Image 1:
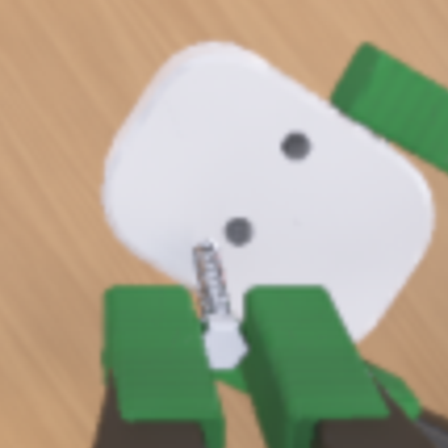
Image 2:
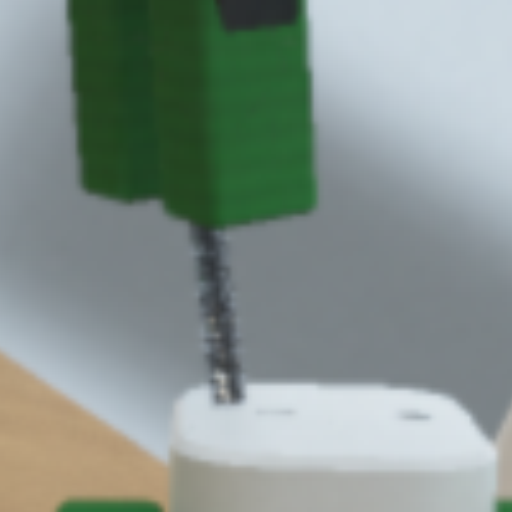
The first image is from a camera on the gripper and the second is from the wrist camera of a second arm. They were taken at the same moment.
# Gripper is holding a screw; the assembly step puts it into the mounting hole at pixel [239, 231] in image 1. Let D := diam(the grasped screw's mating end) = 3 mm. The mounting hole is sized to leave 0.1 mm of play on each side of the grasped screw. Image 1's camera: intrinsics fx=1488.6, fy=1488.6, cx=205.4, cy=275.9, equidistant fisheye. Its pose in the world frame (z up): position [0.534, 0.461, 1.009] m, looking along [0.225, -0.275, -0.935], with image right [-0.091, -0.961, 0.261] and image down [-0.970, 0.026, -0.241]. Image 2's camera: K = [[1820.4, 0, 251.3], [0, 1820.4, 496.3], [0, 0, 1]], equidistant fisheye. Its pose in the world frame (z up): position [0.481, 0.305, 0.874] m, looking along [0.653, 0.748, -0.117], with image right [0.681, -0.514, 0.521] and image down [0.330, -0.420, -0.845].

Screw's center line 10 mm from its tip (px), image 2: (214, 281)
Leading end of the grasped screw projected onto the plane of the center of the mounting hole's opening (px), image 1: (205, 251)
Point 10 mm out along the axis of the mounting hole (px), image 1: (245, 251)
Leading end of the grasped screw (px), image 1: (205, 251)
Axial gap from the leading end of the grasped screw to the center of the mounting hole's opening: 0.4 mm

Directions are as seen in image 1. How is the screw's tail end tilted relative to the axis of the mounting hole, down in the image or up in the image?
Down

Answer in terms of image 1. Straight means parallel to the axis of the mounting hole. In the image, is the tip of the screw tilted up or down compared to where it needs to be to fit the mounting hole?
up
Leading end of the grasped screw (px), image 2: (229, 402)
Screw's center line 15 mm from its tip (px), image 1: (216, 314)
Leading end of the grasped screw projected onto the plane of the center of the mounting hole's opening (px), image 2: (229, 407)
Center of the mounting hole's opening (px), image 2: (276, 412)
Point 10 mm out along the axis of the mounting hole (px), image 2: (280, 286)
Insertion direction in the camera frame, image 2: [-0.03, 0.98, 0.21]

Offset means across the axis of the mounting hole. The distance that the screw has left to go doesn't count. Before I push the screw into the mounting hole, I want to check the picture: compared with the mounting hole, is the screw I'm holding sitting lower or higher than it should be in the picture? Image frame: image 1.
lower

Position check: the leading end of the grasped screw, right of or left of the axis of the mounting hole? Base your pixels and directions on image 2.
Left
